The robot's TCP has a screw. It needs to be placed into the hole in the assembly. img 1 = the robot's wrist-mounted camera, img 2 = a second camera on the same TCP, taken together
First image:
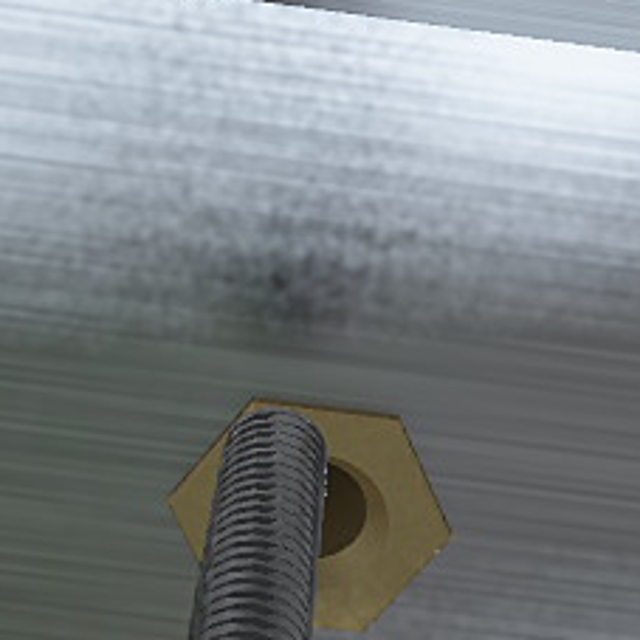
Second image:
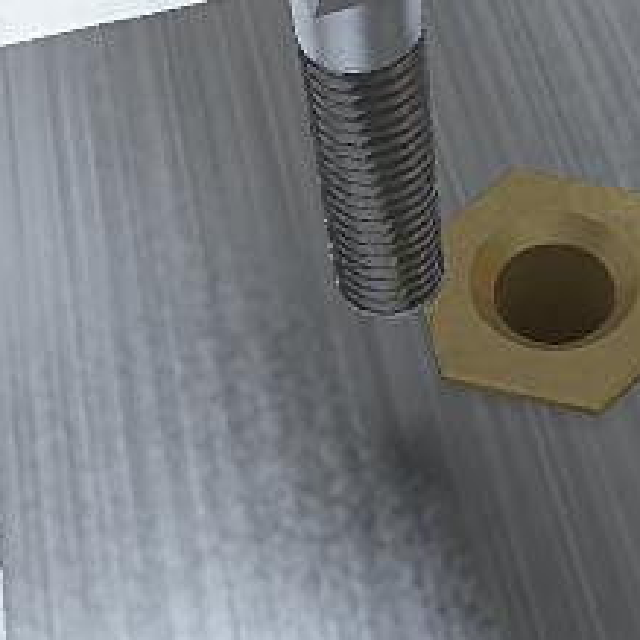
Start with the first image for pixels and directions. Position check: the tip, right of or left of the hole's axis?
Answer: left

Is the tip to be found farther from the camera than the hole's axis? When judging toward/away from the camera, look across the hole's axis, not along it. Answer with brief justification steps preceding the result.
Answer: The first image: tip at (275, 450), hole at (309, 522)
The second image: tip at (390, 276), hole at (553, 278)
Let g be the gap along the axis, d the offset away from the first image's camera, and s the offset to the right in the first image
s ≈ -3.1 mm
In the first image it looks -4.9 mm out along the axis: 0.57 g + 0.82 d + 0.01 s = -4.9
In the second image it looks -11.5 mm across the axis (right is positive): 0.96 d - 0.29 s = -11.5
Solving: g = 10.0 mm, d = -12.9 mm
Final answer: no

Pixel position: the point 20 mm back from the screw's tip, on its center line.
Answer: (250, 628)

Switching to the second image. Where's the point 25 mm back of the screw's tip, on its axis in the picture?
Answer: (360, 35)

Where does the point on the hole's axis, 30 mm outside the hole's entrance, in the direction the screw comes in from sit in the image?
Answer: (542, 4)

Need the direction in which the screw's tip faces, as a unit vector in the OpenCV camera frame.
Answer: [0.07, 0.70, 0.71]

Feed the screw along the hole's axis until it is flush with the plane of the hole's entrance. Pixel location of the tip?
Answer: (402, 357)

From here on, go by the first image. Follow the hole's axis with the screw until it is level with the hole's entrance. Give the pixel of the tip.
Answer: (283, 380)
